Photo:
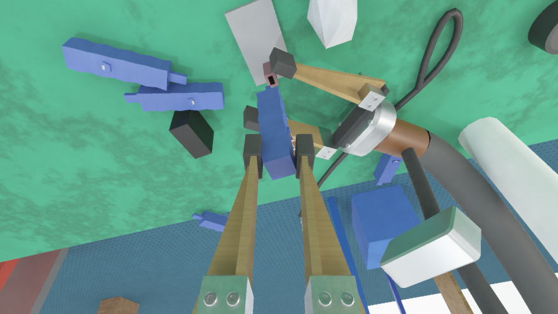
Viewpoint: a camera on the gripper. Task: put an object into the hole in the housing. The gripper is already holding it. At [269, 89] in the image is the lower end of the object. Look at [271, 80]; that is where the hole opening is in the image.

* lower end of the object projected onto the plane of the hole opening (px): [268, 82]
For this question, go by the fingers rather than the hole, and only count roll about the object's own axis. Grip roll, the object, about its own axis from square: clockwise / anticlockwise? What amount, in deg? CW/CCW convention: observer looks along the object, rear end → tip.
Can't tell exactly from this view: somewhere between 3° clockwise and 24° anticlockwise. A closer look or another angle would help.
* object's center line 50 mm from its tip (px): [274, 128]
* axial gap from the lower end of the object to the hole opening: 0.0106 m
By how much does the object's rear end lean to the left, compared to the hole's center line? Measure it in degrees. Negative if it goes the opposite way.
0
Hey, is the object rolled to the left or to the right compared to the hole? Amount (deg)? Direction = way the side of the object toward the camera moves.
Unclear from this view: somewhere between 9° left and 19° right. I'd look again from closer, or from another side.
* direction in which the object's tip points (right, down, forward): [-0.11, -0.72, 0.68]
